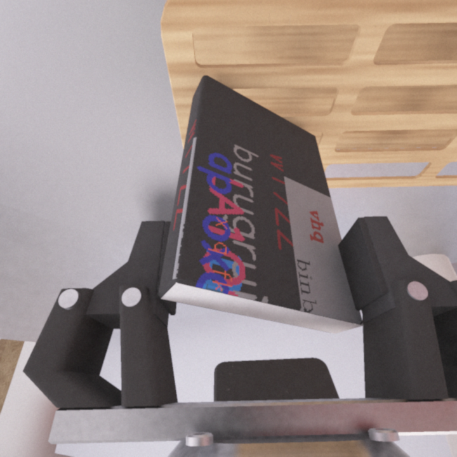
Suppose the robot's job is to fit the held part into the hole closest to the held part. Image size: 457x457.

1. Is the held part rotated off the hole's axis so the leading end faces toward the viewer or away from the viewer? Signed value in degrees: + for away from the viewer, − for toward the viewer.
5

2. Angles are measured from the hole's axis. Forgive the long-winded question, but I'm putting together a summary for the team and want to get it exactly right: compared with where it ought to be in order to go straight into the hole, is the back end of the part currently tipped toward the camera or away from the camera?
Toward

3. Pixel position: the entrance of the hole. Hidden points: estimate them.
[267, 103]

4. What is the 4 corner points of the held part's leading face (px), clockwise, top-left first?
[203, 74], [315, 136], [299, 153], [192, 98]

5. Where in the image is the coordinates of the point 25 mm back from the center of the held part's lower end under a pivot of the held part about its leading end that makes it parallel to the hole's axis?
[262, 158]

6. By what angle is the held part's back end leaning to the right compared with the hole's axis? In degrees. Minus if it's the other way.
-1

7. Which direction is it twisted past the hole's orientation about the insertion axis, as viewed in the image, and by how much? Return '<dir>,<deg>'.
clockwise,29

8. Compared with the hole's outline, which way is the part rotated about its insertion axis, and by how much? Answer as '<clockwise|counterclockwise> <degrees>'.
clockwise 29

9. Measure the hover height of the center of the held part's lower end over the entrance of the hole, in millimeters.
5.7 mm

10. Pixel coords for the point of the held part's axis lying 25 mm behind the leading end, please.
[260, 154]

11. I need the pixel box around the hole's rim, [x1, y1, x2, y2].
[198, 87, 340, 118]

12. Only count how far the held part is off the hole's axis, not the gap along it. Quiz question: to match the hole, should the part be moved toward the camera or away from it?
Toward it

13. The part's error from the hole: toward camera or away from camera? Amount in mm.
Away from camera, 2.7 mm.

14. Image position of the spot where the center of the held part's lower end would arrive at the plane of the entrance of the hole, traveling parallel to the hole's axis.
[256, 110]

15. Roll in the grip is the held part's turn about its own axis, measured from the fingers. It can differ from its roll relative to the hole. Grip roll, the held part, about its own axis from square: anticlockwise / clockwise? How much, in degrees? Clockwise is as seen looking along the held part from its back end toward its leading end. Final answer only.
clockwise, 29 degrees

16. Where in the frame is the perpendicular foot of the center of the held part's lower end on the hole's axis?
[268, 111]

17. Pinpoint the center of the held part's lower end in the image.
[257, 118]

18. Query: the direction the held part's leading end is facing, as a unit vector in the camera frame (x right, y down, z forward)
[0.02, -0.82, 0.57]

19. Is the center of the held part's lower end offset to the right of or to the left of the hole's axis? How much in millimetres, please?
left, 5.3 mm

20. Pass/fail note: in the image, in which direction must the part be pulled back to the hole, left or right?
Right
